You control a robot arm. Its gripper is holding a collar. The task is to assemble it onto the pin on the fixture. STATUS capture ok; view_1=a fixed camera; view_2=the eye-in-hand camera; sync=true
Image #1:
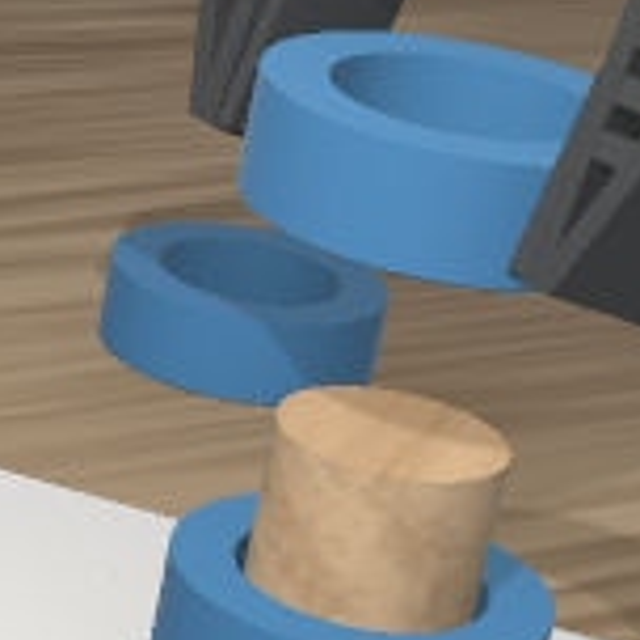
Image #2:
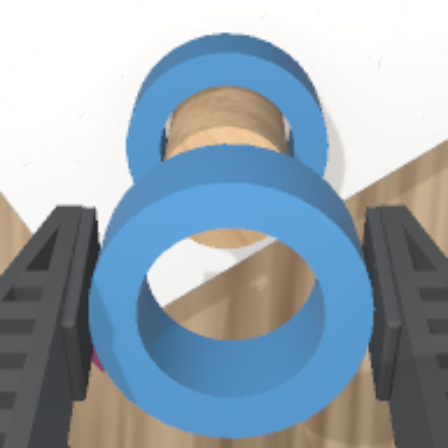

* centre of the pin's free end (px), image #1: (393, 432)
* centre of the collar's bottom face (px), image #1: (437, 217)
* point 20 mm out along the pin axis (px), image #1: (437, 235)
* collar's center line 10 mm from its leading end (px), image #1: (461, 114)
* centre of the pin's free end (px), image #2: (226, 188)
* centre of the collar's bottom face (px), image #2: (231, 264)
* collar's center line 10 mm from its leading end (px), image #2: (230, 306)
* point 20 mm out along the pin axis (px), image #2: (225, 255)
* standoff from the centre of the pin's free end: 21 mm
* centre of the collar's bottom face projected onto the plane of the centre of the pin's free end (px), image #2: (231, 191)
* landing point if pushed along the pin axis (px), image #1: (391, 428)
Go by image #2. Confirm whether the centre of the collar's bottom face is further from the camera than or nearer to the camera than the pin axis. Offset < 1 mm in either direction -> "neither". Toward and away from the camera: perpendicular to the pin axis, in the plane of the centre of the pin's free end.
neither
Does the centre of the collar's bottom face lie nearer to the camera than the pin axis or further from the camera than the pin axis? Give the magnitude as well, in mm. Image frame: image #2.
further, 1 mm
